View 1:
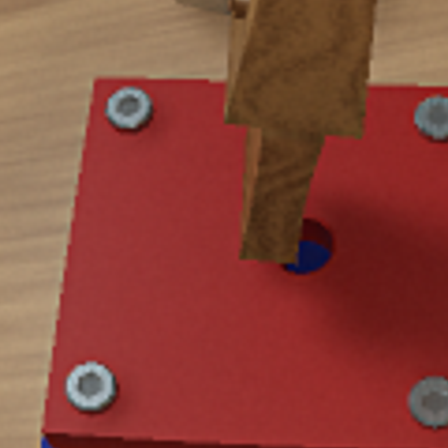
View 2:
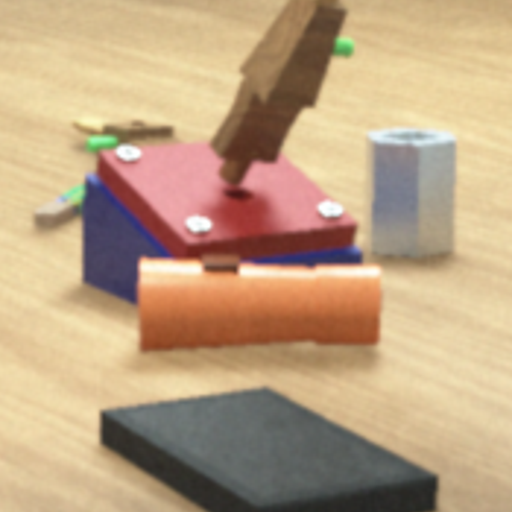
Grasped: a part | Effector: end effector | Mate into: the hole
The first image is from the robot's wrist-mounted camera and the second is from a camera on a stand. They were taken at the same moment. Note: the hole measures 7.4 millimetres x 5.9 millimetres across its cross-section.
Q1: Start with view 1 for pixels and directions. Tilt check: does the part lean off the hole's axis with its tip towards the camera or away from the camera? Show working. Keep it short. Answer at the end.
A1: Tip at (261, 238)
30 mm back along its center line: (297, 61)
If it were straight, that would be at (240, 104)
The difference has a component of 41.0 px away from the camera
At about 8.14 px/mm, that's 41.0 / 8.14 = 5.0 mm
Its tail end leans asin(5.0 / 30) = 10° that way, so its tip points towards the camera
=> Towards

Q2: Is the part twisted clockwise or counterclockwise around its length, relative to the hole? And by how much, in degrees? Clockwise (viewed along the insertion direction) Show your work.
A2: Across its tip, its midline runs from (239, 235) to (284, 240)
Matched to the hole, that would run from (239, 235) to (284, 241)
So it's rolled about 2° counterclockwise
=> 2° counterclockwise

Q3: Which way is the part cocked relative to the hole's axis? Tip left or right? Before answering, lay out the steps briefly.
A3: Tip at (261, 238)
30 mm back along its center line: (297, 61)
If it were straight, that would be at (240, 104)
The difference has a component of 62.6 px right
At about 9.66 px/mm, that's 62.6 / 9.66 = 6.5 mm
Its tail end leans asin(6.5 / 30) = 13° that way, so its tip points left
=> Left
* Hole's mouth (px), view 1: (302, 243)
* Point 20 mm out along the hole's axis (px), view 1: (293, 160)
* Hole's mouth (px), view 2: (238, 192)
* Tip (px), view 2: (229, 177)
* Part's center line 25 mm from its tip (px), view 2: (271, 98)
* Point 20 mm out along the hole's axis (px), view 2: (251, 121)
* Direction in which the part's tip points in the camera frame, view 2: [-0.46, 0.83, 0.32]
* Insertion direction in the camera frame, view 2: [-0.20, 0.93, 0.32]
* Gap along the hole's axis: 1.9 mm
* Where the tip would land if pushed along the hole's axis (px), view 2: (228, 184)
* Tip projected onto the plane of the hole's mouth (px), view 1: (263, 245)

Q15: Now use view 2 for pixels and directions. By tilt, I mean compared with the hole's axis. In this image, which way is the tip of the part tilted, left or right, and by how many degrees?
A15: Left, 16 degrees

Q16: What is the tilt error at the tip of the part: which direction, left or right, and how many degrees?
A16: Left, 16°
